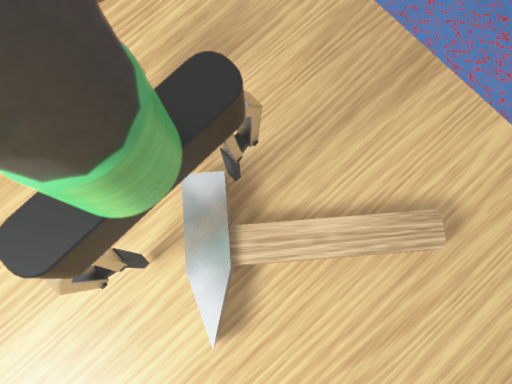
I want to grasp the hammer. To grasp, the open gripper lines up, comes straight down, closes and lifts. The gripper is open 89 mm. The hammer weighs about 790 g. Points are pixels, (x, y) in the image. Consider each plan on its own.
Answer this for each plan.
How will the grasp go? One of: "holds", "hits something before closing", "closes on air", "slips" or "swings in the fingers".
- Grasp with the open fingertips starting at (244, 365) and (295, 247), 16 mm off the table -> hits something before closing
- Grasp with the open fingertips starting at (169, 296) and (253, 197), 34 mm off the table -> closes on air
